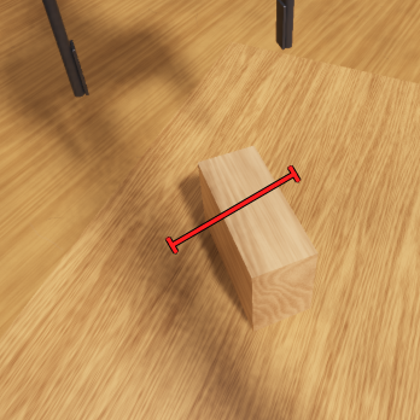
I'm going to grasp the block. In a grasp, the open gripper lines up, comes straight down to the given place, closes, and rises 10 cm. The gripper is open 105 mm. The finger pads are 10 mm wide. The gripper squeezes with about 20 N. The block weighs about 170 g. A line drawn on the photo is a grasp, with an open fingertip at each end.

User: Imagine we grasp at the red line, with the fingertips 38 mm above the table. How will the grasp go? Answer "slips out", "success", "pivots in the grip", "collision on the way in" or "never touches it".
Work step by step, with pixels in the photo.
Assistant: Open fingertips: [172, 245] and [294, 173]
Way in: clear.
The fingers overlap it by 29 mm from their tips.
Width at the pads: 44 mm
Once gripped, the pads press on it about 10° from head-on.
Weight: about 170 g
Center of mass: [253, 235], 24 mm horizontally from the middle of where it's gripped
The pads can hold that.
Answer: success
